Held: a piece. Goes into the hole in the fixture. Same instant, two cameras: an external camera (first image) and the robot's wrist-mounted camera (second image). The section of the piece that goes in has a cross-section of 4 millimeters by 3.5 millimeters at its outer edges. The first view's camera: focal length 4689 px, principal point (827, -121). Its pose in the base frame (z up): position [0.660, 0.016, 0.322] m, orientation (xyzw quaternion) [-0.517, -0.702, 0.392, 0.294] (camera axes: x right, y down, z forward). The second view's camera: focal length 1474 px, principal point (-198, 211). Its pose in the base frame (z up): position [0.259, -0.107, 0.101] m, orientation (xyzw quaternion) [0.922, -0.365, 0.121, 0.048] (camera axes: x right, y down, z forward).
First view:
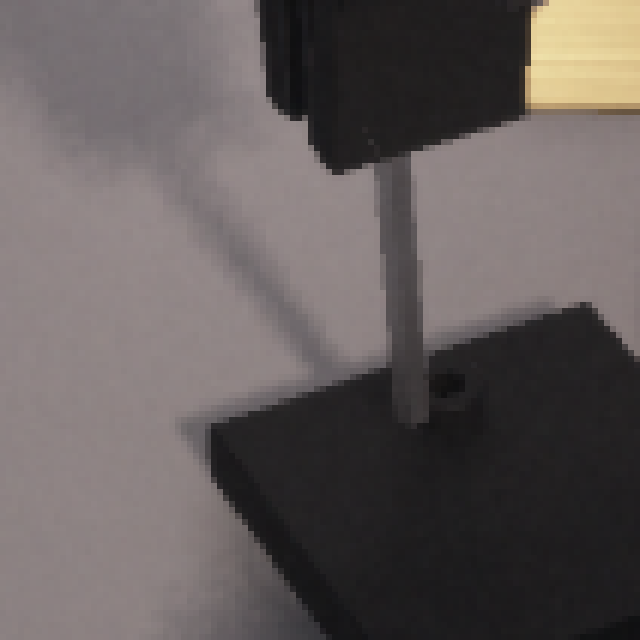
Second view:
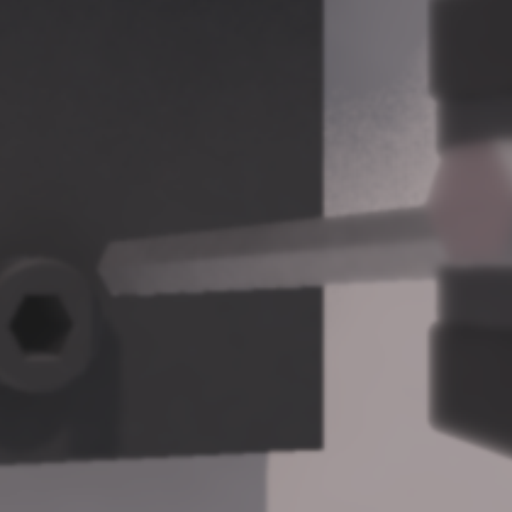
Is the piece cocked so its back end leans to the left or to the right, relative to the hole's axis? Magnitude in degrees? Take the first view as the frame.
Left, 1.1 deg
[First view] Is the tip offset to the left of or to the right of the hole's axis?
Left
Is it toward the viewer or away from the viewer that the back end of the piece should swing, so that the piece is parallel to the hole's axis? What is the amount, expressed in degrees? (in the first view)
Away, 5.5 deg
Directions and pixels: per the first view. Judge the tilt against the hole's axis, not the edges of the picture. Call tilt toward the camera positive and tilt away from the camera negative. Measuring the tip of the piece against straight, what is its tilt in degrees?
-5.5°
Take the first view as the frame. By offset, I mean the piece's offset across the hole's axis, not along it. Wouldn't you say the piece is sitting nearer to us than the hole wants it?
Yes
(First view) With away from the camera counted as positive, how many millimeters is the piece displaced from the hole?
-6 mm
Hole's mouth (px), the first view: (444, 383)
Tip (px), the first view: (412, 415)
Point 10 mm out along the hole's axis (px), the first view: (440, 308)
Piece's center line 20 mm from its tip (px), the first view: (401, 275)
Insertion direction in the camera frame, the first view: [-0.01, 0.85, 0.52]
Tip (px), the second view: (121, 268)
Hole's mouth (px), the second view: (43, 325)
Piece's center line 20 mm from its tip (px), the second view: (311, 252)
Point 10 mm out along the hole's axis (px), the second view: (112, 338)
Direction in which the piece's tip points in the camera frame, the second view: [-0.31, 0.08, 0.95]
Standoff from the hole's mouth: 0 mm
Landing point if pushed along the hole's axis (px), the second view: (119, 268)
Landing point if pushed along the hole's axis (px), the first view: (412, 417)
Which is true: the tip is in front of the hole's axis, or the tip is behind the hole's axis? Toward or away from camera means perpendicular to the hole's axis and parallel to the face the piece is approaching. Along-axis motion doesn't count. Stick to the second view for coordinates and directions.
Behind
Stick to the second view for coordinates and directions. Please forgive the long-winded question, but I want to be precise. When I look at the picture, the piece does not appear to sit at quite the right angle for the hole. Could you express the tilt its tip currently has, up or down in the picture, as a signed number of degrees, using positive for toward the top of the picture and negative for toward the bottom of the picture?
-5.0°
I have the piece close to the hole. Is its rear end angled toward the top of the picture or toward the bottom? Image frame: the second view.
Top
